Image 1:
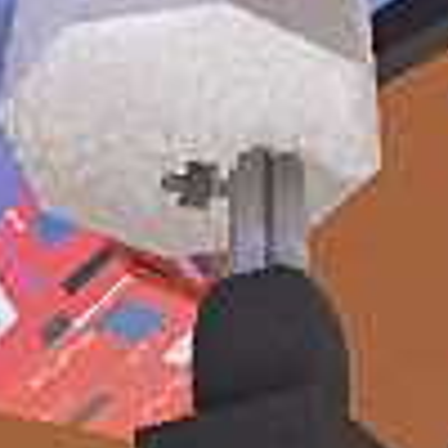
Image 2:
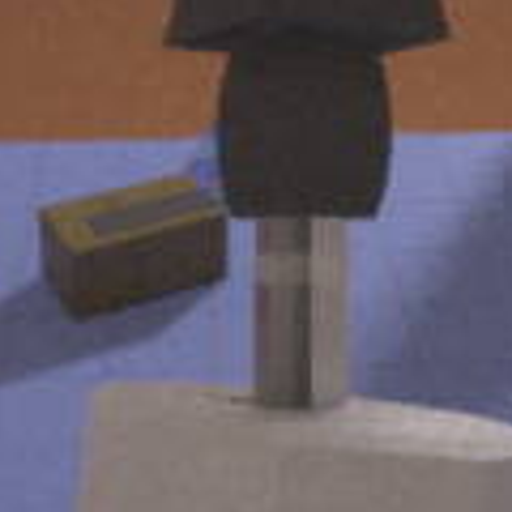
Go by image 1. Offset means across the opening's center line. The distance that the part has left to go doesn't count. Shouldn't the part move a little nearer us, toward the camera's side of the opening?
No
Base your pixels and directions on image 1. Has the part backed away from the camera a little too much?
No
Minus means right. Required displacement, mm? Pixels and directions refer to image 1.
7 mm
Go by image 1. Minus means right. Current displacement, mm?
-7 mm
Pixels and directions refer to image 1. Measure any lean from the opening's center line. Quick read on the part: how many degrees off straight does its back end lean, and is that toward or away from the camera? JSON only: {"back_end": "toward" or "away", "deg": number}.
{"back_end": "away", "deg": 6}
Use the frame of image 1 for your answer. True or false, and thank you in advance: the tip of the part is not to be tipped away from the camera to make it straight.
False
